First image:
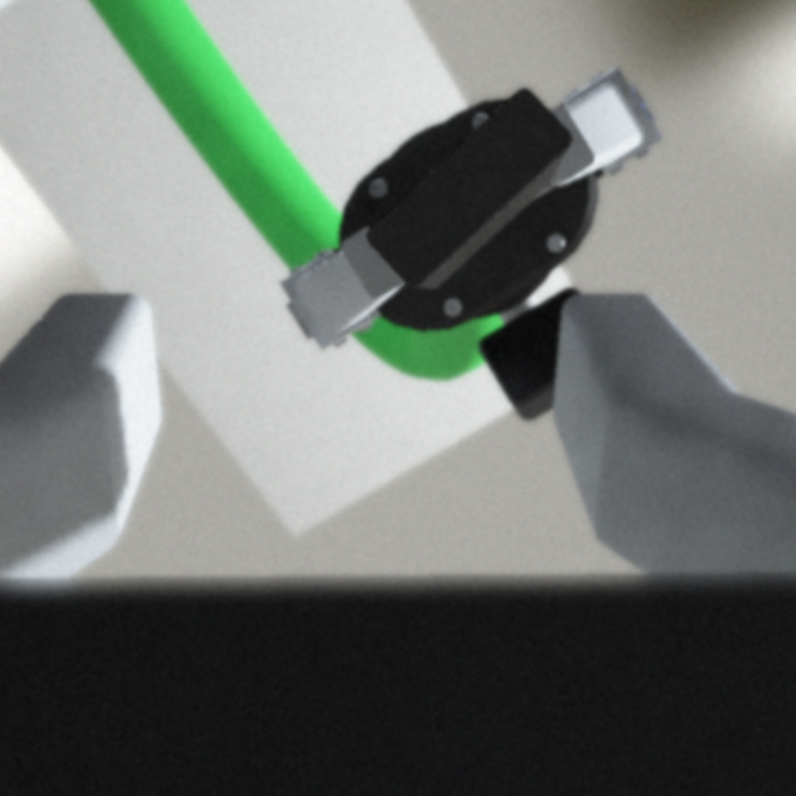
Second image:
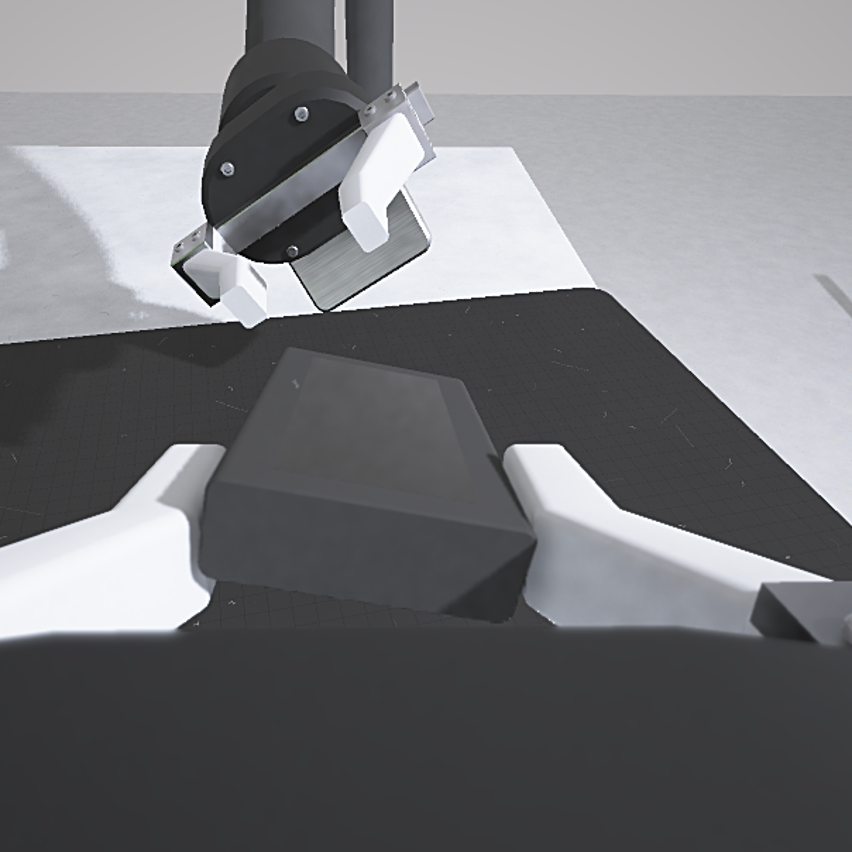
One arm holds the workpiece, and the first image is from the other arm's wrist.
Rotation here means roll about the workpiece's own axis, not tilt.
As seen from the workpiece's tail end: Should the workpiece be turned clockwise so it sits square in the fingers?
No
